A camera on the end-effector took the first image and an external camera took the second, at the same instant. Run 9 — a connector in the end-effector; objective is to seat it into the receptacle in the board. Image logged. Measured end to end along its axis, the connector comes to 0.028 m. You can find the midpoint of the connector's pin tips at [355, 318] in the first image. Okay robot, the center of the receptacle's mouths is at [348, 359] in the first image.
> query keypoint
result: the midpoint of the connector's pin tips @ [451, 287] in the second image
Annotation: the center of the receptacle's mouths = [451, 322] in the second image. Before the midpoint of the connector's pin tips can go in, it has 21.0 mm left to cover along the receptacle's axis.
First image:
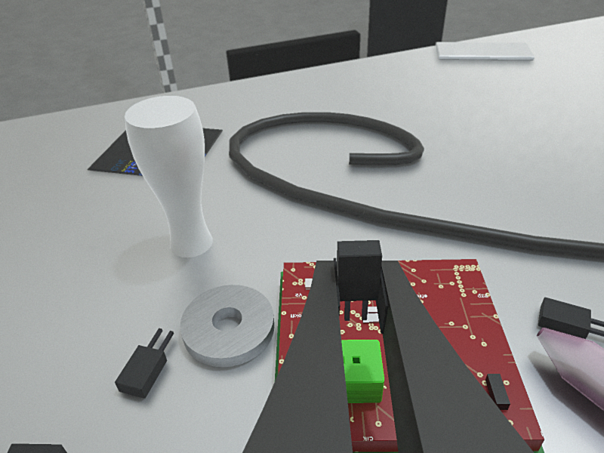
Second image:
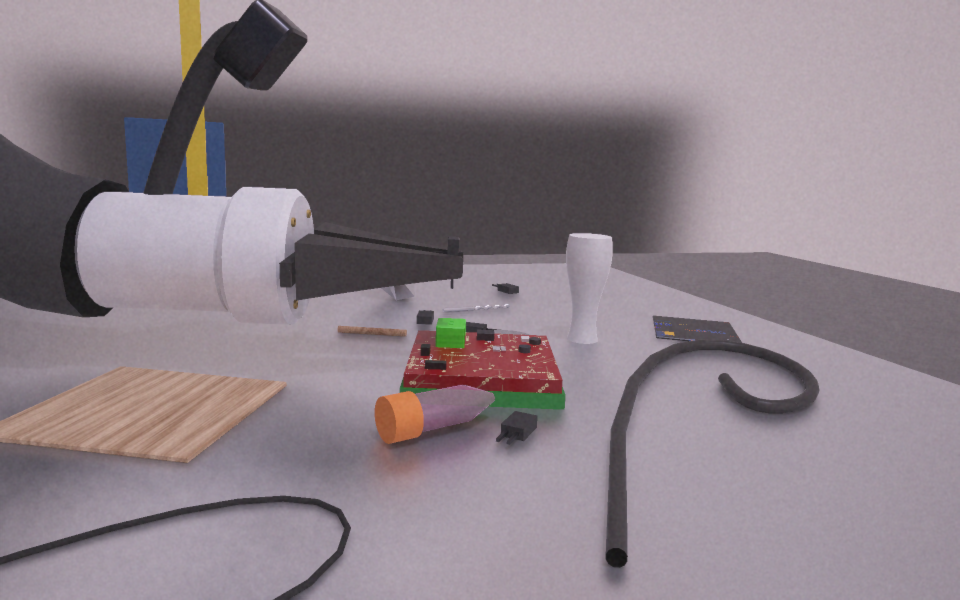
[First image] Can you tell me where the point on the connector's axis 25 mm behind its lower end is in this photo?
[358, 256]
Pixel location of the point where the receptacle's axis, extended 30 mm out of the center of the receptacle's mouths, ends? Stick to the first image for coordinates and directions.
[351, 297]
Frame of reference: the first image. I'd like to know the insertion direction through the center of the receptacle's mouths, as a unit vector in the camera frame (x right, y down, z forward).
[0.04, 0.77, 0.64]
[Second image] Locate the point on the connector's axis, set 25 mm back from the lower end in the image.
[453, 243]
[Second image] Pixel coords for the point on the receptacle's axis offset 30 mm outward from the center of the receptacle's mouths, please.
[453, 271]
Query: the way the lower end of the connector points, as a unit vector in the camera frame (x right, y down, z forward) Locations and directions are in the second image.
[-0.05, 0.98, 0.21]
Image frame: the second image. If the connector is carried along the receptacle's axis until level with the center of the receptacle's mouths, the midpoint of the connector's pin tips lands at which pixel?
[450, 323]
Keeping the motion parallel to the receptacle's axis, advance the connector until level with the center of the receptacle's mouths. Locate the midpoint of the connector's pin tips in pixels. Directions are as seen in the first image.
[353, 360]
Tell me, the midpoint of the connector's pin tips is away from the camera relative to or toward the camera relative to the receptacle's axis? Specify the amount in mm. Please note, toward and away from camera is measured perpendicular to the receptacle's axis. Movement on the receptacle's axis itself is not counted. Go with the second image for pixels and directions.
Toward, 2 mm
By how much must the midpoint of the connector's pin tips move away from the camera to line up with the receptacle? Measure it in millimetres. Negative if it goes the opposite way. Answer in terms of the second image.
2
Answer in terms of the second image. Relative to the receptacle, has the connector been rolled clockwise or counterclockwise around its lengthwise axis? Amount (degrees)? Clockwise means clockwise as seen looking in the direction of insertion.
Counterclockwise, 1°
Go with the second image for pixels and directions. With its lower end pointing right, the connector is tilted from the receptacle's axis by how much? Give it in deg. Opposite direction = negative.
0
